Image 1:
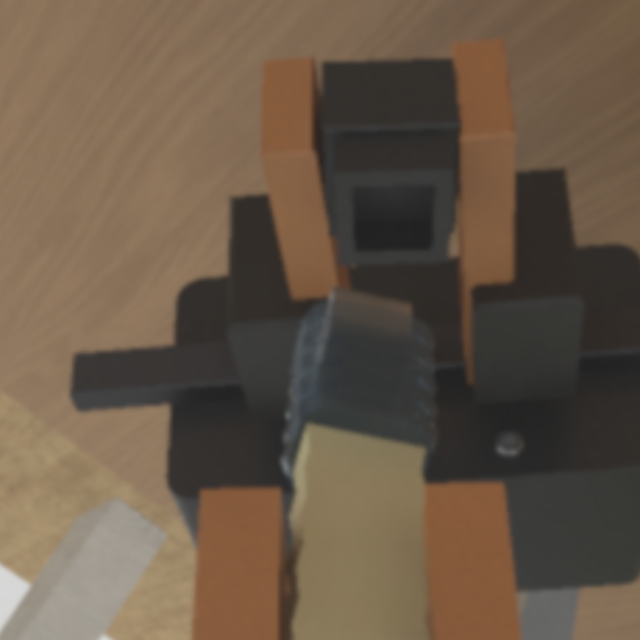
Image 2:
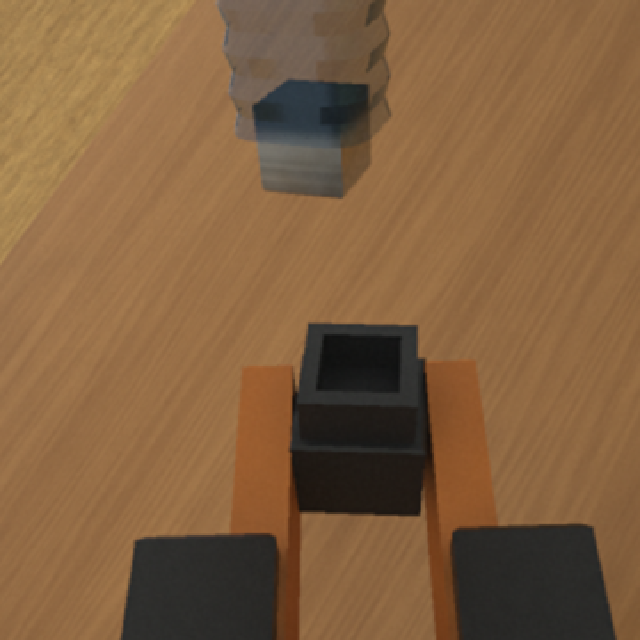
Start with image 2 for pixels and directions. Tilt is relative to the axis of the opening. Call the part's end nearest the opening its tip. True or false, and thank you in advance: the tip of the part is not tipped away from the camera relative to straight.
True
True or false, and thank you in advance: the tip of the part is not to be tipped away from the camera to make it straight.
False
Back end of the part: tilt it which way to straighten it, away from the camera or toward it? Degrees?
Toward the camera, 9.7°
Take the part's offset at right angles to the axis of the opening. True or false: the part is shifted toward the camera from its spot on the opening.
False
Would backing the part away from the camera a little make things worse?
Yes
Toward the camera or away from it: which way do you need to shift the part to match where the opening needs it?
Toward
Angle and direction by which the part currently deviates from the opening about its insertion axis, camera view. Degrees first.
15.5° clockwise
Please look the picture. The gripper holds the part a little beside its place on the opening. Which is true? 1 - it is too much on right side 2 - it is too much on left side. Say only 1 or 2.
2
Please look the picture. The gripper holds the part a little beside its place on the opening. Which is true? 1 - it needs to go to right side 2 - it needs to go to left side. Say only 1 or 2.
1
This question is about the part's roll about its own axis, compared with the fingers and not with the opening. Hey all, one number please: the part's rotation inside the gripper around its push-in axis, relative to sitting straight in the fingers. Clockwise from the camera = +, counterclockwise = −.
14.9°
